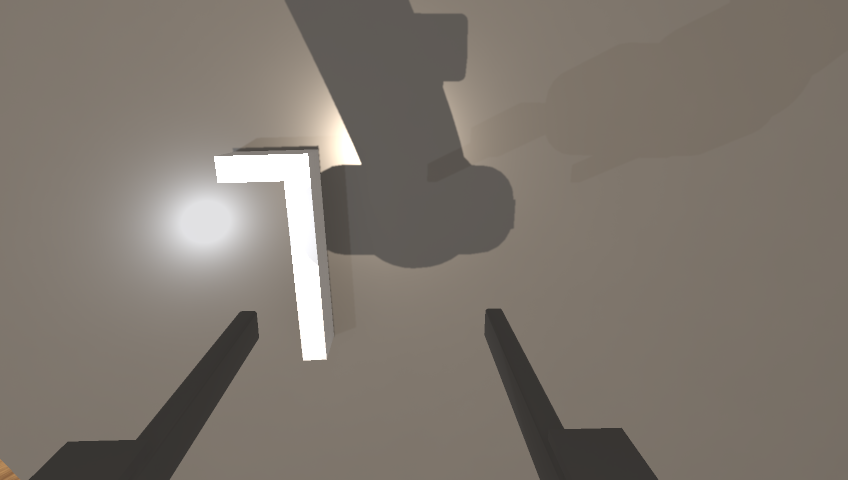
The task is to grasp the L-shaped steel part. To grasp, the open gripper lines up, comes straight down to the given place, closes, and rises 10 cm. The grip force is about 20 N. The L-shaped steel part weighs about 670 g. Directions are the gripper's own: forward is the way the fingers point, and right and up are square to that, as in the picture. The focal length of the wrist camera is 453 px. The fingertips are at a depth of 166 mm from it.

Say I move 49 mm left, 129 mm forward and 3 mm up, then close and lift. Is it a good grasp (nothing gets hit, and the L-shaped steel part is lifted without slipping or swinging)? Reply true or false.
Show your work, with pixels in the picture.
Open fingertips: (240, 228) and (371, 228)
Their height above the table: 16 mm
Way in: clear.
The fingers overlap it by 17 mm from their tips.
Width at the pads: 14 mm
Once gripped, the pads press on it head-on.
Weight: about 670 g
Center of mass: (299, 236), 7 mm horizontally from the middle of where it's gripped
The pads can hold that.
Answer: true
